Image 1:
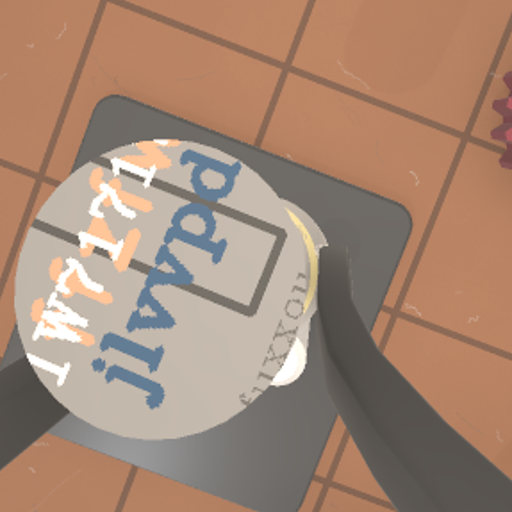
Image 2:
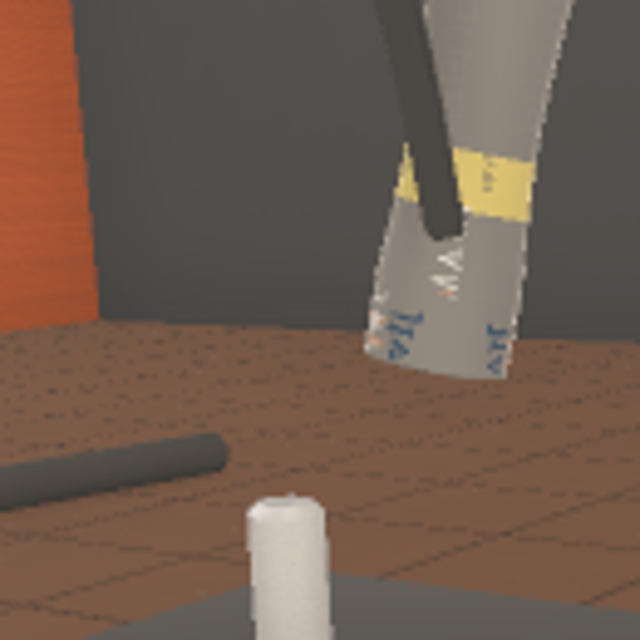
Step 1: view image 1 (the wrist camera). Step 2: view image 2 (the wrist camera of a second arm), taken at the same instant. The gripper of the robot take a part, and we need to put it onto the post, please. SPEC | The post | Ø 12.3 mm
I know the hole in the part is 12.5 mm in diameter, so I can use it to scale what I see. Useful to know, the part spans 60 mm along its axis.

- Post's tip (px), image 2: [285, 501]
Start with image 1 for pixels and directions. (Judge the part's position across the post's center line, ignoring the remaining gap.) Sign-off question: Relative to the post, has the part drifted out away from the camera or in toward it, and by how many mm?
In toward the camera, 24.7 mm
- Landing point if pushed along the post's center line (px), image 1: [278, 241]
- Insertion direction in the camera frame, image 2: [0.02, 0.95, 0.30]
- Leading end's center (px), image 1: [268, 265]
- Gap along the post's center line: 21.7 mm
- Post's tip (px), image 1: [276, 361]
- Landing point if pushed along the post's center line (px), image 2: [440, 504]
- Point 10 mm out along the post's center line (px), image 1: [272, 381]
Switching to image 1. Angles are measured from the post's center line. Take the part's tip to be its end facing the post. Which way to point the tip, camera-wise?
Toward the camera.
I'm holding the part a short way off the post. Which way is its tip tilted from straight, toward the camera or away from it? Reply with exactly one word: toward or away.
away
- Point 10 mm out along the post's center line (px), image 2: [281, 438]
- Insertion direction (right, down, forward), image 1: [0.00, -0.06, 1.00]
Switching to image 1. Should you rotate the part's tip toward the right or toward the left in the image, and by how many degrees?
Toward the left, 5°
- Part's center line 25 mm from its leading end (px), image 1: [241, 269]
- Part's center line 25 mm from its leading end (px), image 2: [463, 197]
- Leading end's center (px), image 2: [435, 364]
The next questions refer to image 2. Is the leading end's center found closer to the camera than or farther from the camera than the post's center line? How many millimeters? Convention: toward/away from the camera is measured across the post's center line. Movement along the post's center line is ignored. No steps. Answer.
7.9 mm closer
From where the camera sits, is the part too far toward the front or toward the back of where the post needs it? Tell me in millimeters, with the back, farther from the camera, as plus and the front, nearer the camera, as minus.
-7.9 mm
